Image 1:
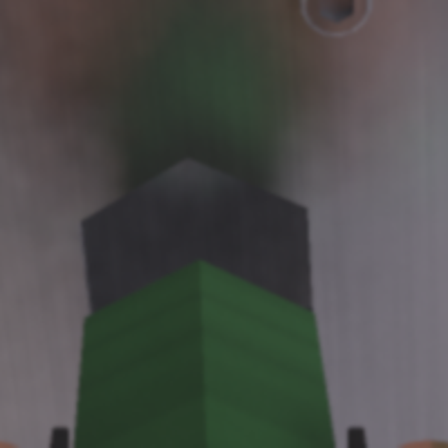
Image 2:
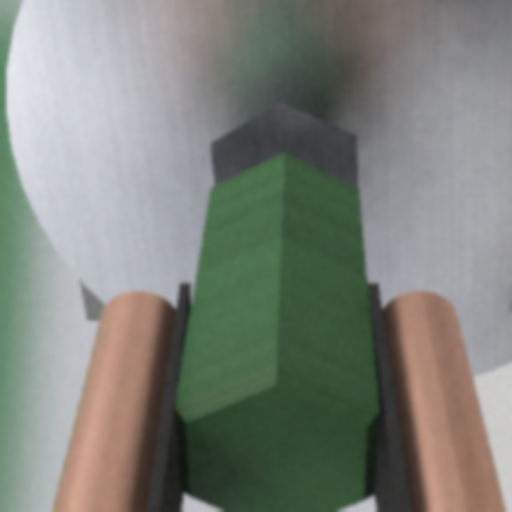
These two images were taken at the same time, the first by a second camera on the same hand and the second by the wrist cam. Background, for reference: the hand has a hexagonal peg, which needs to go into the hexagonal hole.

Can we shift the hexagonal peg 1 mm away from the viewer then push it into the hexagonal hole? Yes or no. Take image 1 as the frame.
No. That move goes the wrong way. Turn the hexagonal peg 4 deg anticlockwise, as seen from its back end. Shift the hexagonal peg 1 mm toward the viewer. Then guide it straight in.

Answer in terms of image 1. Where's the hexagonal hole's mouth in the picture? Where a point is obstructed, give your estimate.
(197, 270)

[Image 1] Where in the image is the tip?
(199, 360)

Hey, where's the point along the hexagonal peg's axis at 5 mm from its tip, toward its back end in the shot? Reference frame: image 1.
(201, 400)

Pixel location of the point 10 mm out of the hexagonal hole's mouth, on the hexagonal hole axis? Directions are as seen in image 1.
(197, 341)

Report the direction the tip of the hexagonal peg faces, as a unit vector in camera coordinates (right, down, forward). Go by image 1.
[-0.03, -0.36, 0.93]

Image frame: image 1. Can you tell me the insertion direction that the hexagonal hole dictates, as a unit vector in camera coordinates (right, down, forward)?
[-0.01, -0.36, 0.93]

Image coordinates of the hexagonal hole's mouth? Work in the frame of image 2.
(286, 175)

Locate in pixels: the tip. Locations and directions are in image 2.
(284, 218)

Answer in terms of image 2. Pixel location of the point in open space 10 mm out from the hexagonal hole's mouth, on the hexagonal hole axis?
(285, 219)

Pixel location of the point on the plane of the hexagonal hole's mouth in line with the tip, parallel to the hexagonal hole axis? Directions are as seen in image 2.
(285, 168)

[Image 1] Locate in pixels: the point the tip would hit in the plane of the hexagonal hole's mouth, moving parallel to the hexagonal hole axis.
(199, 280)

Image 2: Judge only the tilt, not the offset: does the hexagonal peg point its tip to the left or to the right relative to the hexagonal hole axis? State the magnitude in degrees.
right, 1 deg
